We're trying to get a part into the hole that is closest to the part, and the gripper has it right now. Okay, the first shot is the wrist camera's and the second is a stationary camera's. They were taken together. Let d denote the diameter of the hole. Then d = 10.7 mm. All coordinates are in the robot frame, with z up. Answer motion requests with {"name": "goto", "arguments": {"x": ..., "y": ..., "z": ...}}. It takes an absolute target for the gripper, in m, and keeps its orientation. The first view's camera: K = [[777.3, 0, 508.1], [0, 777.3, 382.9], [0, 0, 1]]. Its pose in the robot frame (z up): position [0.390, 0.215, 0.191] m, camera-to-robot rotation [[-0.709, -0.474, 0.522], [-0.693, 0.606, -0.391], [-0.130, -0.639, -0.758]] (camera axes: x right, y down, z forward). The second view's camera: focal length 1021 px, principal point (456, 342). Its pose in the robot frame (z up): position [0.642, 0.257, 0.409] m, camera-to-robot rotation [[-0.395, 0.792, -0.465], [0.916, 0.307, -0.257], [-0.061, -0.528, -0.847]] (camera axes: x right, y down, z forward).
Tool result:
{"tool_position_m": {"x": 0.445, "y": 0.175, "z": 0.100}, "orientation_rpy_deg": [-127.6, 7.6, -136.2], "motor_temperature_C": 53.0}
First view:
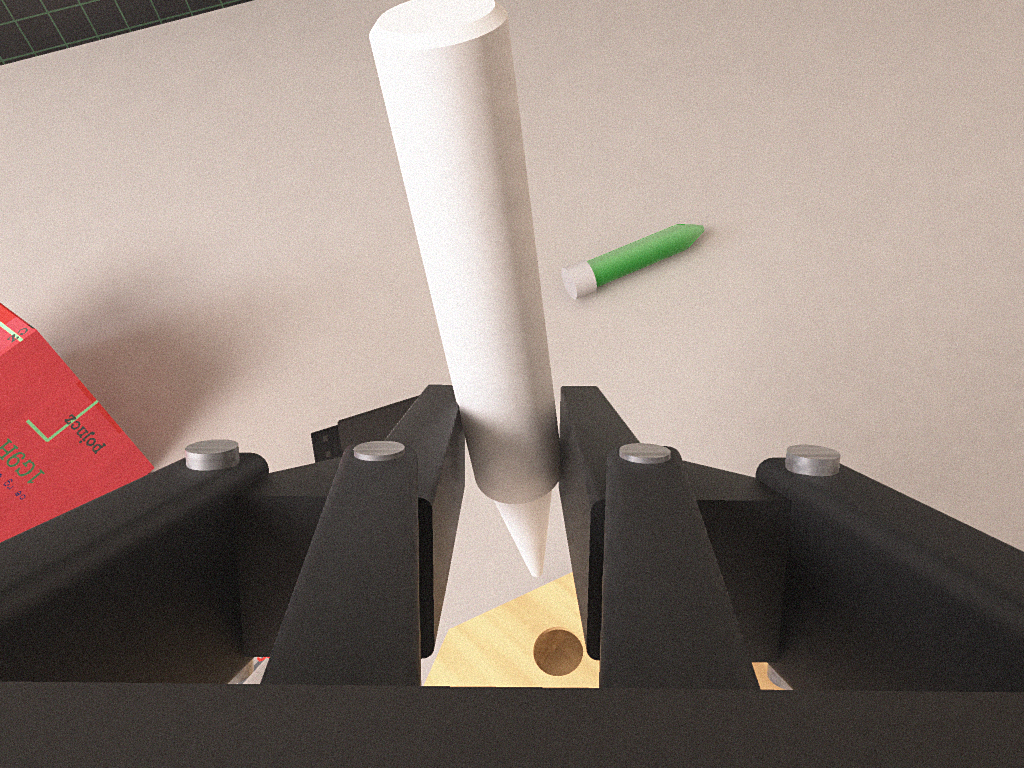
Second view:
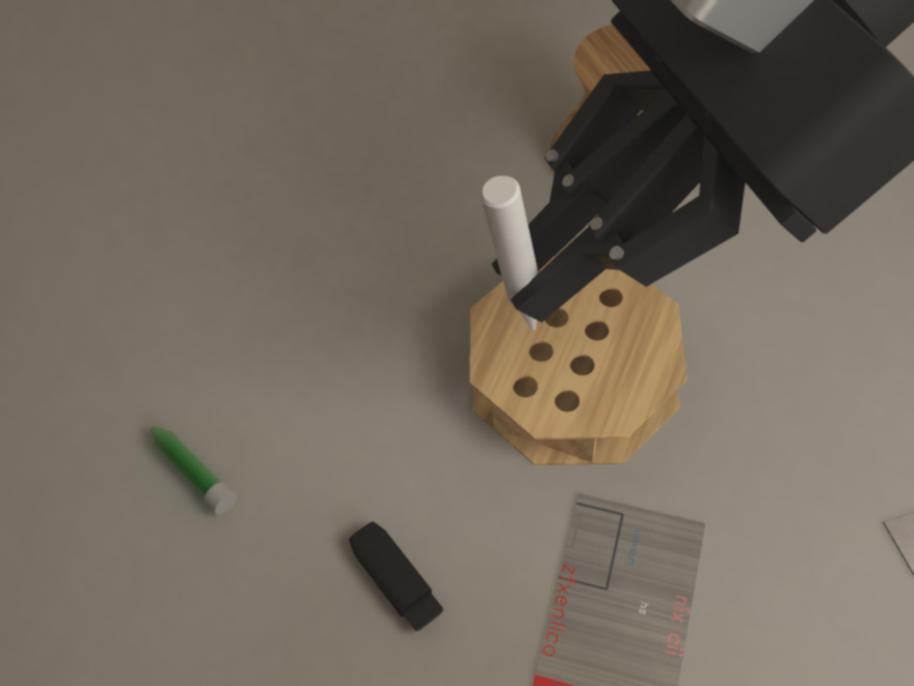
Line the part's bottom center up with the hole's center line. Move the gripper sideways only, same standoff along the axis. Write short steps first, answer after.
Now at {"x": 0.445, "y": 0.175, "z": 0.100}
Move by {"x": 0.002, "y": -0.003, "z": 0.000}
x: 0.445 + 0.002 = 0.447
y: 0.175 - 0.003 = 0.172
z: 0.100 + 0.000 = 0.100
Answer: {"name": "goto", "arguments": {"x": 0.447, "y": 0.172, "z": 0.100}}
